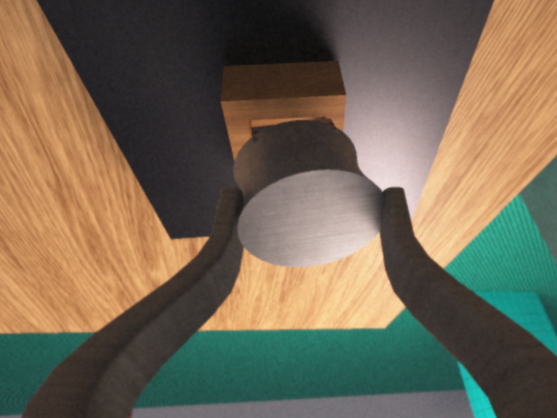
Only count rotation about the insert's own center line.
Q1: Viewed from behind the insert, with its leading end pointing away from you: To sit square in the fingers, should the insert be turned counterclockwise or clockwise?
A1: clockwise
